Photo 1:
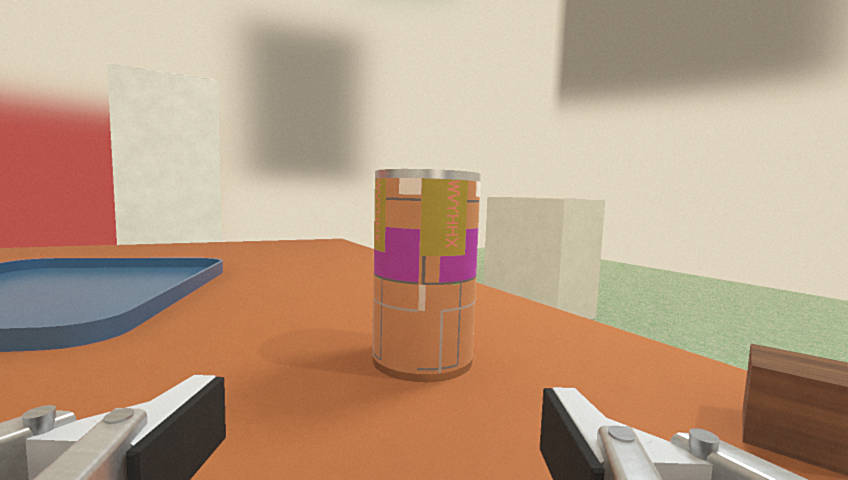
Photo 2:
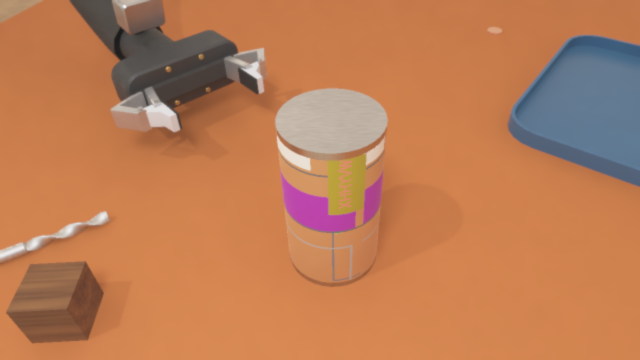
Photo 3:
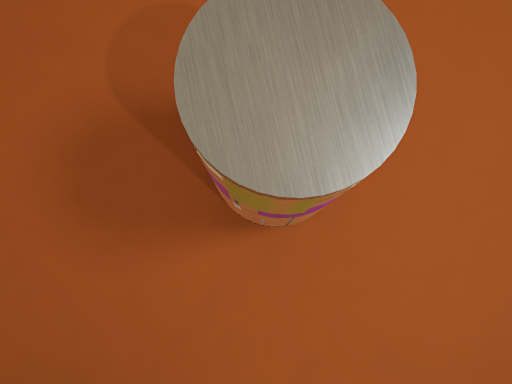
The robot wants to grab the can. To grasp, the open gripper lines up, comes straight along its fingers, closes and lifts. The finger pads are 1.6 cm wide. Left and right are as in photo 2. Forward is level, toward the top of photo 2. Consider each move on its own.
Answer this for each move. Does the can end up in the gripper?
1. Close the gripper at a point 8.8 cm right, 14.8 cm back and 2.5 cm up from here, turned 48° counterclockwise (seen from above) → No.
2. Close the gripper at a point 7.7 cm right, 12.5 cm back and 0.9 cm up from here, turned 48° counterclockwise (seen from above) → No.
